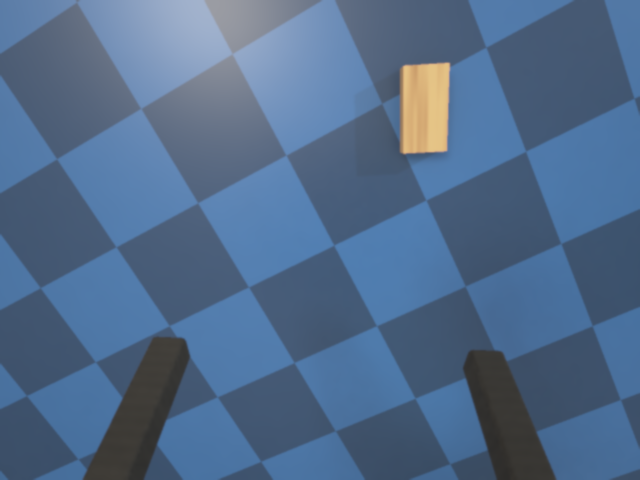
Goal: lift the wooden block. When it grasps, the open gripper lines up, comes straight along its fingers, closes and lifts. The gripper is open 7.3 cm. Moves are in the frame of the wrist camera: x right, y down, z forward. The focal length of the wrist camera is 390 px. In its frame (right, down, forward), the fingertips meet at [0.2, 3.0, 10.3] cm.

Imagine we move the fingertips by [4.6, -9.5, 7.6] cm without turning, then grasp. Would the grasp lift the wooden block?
Yes.

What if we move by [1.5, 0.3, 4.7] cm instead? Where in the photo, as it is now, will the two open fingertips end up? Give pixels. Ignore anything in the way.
[269, 321] and [458, 329]

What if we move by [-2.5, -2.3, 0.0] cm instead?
[94, 260] and [369, 270]

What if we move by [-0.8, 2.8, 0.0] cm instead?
[157, 452] and [432, 465]
